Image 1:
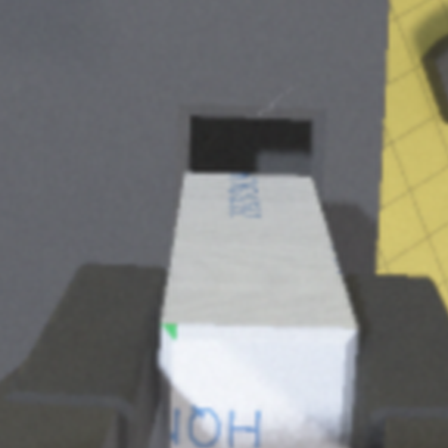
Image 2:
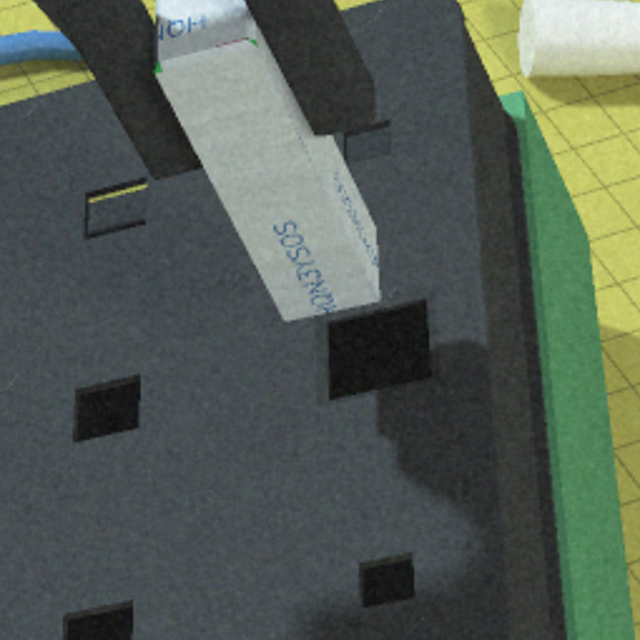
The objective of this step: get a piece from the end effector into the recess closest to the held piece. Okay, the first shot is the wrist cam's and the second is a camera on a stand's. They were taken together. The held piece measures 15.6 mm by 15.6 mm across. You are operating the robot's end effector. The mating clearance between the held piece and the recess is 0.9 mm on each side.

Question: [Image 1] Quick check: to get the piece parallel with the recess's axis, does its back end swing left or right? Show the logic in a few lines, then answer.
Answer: Leading end at (245, 234)
50 mm back along its center line: (253, 372)
If it were straight, that would be at (236, 358)
The difference has a component of 17.0 px right
At about 11.26 px/mm, that's 17.0 / 11.26 = 1.5 mm
Its back end leans asin(1.5 / 50) = 2° that way, so its leading end points left
Final answer: left
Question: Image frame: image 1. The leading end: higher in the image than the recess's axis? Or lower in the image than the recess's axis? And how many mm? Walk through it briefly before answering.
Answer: Leading end at (245, 234), recess at (249, 179)
Gap along the axis ≈ 21.2 mm
Pushed straight in, it lands at (248, 201)
Its miss has a component of 21.4 px down in the image
Scale that way ≈ 6.94 px/mm
Offset = 21.4 / 6.94 = 3.1 mm
Final answer: lower, 3.1 mm
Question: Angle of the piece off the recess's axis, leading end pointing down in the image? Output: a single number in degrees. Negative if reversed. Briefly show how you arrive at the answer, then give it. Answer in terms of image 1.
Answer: Leading end at (245, 234)
50 mm back along its center line: (253, 372)
If it were straight, that would be at (236, 358)
The difference has a component of 13.8 px down in the image
At about 10.62 px/mm, that's 13.8 / 10.62 = 1.3 mm
Its back end leans asin(1.3 / 50) = 1° that way, so its leading end points up in the image
Final answer: -1
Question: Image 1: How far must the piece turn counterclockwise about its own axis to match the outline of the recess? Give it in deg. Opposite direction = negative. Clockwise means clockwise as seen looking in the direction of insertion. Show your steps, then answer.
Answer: Across its leading end, its midline runs from (191, 232) to (300, 235)
Matched to the recess, that would run from (191, 232) to (300, 235)
So it's rolled about 0°
Final answer: 0
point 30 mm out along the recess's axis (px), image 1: (245, 225)
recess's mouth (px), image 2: (376, 345)
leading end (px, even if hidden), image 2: (332, 278)
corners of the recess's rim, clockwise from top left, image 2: (324, 318), (425, 294), (429, 374), (326, 397)
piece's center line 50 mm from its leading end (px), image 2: (228, 70)
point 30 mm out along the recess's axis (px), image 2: (313, 229)
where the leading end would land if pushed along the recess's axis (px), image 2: (376, 360)
